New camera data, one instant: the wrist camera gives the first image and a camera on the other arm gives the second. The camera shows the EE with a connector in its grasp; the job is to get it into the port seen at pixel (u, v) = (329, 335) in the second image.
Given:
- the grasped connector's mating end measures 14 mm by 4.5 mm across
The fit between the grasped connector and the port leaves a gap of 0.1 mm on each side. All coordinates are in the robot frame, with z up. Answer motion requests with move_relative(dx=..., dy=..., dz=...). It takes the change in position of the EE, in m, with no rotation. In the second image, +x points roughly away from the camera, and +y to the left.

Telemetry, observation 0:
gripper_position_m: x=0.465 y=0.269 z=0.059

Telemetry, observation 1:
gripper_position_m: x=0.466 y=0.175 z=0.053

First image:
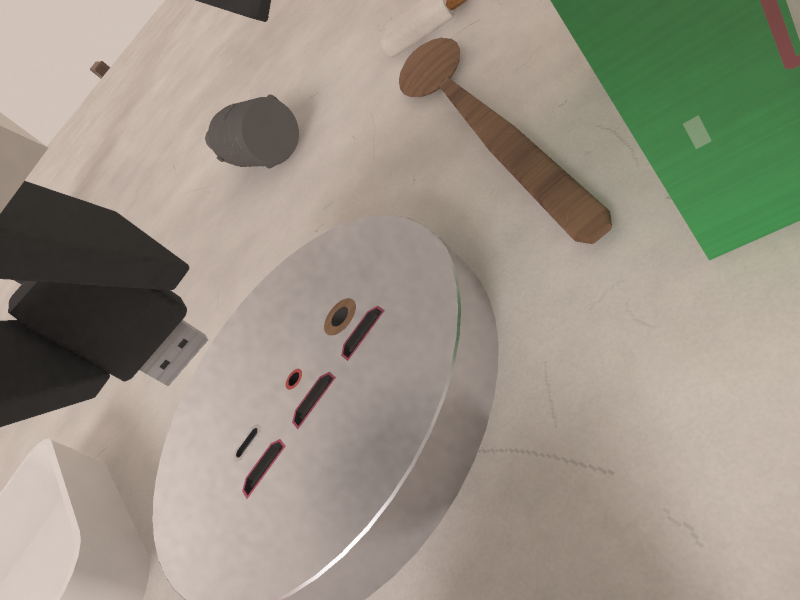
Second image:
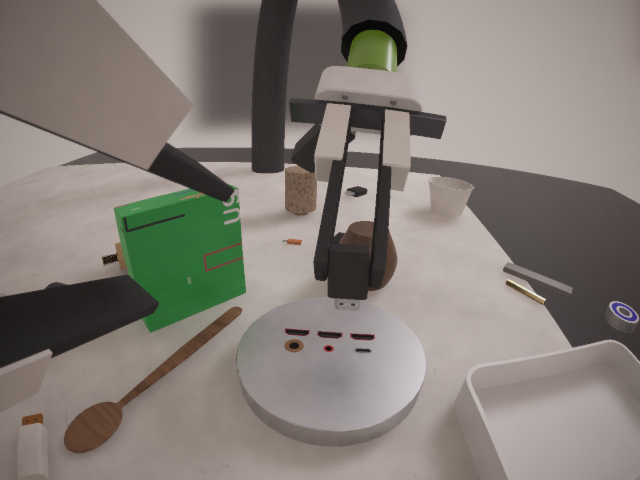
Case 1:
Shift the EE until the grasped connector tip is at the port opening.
move_relative(dx=0.010, dy=0.007, dz=-0.028)
